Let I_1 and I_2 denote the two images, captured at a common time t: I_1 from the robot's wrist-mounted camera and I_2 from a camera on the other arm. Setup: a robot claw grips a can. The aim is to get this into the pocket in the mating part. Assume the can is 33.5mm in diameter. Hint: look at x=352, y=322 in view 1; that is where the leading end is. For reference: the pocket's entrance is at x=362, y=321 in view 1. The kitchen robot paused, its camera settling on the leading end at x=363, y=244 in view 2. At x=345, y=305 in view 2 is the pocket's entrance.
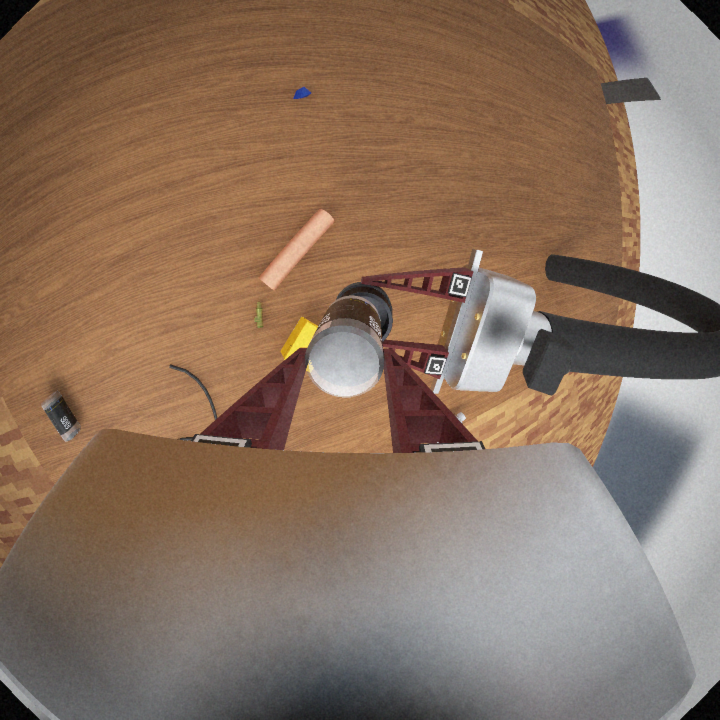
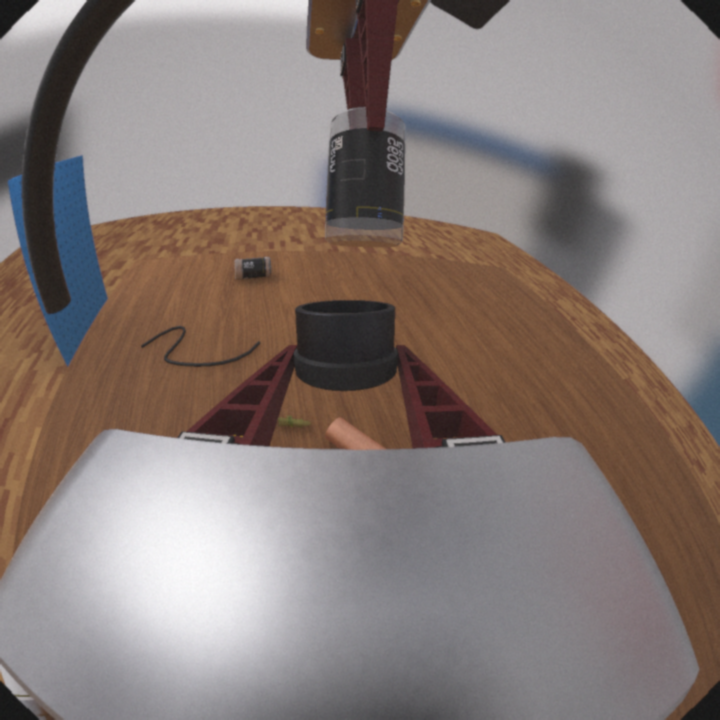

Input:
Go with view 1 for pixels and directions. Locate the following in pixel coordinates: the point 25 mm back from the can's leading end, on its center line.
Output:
x=349, y=336

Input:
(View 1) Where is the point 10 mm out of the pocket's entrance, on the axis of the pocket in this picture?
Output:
x=362, y=326

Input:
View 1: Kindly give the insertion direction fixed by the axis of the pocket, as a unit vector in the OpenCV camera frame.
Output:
[0.01, -0.45, 0.89]

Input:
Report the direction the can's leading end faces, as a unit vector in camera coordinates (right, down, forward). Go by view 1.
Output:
[0.04, -0.42, 0.91]

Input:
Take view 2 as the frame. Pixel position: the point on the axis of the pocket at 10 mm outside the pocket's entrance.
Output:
x=345, y=281

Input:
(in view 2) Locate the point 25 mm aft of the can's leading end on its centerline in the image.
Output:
x=365, y=189

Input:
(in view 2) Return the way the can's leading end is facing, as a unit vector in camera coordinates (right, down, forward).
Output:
[-0.03, 0.96, 0.29]

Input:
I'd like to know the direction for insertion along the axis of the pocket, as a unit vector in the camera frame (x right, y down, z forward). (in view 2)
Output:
[0.00, 0.95, 0.32]

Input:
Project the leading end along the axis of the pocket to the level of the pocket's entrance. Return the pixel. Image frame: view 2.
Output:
x=363, y=303

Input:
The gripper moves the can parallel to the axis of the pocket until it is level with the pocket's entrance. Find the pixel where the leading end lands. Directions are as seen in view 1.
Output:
x=353, y=309

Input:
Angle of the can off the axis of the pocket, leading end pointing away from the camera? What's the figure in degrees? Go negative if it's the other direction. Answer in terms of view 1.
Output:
2.1

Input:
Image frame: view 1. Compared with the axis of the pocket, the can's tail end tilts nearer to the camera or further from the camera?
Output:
Nearer

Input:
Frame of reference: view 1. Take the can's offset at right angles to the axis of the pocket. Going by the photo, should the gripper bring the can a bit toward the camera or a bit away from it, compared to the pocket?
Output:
A bit away from the camera, 9 mm.

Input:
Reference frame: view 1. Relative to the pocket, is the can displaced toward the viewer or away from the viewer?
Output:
Toward the viewer

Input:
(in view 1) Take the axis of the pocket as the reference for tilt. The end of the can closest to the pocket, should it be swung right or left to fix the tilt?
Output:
It should be swung left.

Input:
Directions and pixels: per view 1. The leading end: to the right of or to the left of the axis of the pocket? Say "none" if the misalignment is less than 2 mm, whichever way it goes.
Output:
Left

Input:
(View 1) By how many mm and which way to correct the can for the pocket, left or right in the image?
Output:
7 mm right
